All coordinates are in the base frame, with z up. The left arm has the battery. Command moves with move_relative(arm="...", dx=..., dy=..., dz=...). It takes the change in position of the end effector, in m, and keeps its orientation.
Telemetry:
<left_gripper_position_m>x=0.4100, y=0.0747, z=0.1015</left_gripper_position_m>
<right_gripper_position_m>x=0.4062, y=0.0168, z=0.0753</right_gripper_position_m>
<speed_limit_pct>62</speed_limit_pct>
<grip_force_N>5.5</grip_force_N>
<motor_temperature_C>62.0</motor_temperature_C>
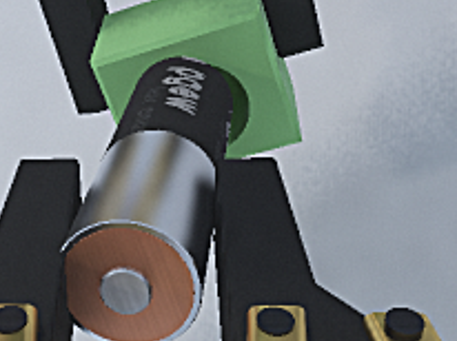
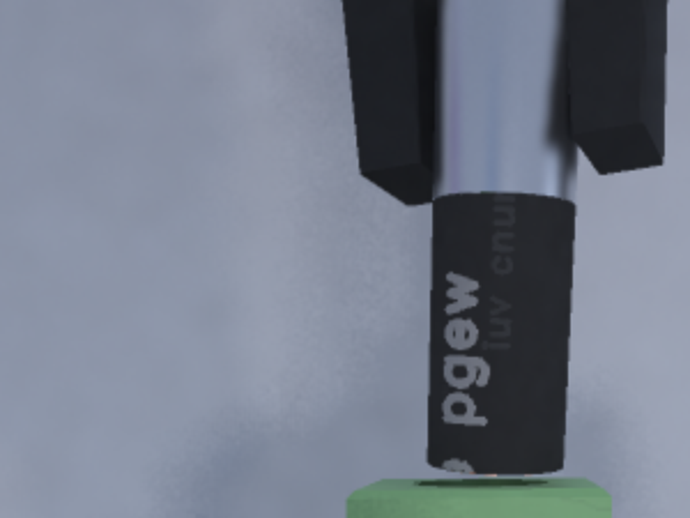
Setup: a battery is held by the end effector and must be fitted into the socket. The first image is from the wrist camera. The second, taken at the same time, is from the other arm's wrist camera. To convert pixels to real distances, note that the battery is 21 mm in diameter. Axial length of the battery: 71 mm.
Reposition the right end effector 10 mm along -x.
move_relative(arm="right", dx=-0.0100, dy=0.0000, dz=0.0000)
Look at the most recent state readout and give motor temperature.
62.0 C
